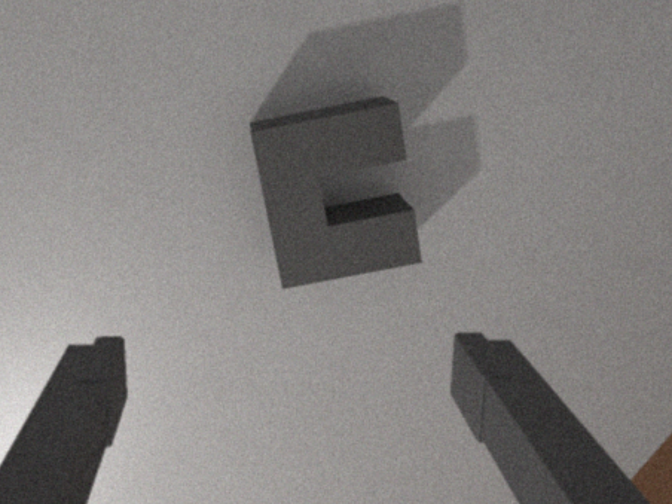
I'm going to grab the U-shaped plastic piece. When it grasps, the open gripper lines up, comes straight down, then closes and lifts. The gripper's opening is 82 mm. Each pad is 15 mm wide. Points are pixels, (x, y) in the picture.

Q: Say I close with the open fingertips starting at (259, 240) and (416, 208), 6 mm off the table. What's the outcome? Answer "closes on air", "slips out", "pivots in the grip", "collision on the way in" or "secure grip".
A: secure grip
